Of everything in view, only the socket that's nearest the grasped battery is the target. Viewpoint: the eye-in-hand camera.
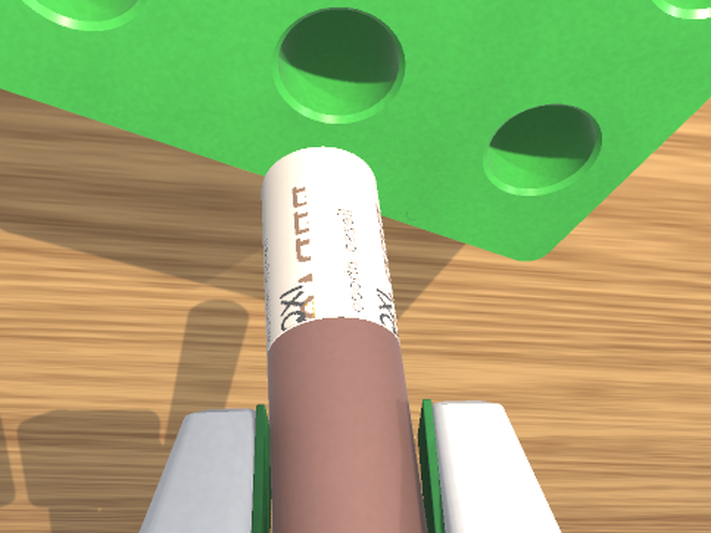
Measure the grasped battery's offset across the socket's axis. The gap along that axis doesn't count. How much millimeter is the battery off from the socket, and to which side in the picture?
2.8 mm to the left
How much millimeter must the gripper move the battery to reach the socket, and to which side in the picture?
2.8 mm to the right
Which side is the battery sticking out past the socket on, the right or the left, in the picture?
left
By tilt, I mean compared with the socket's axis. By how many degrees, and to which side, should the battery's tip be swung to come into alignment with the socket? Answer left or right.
3 degrees, right
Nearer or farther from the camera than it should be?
farther
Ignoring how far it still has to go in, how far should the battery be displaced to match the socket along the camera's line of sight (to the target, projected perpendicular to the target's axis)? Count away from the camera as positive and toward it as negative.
-9.3 mm
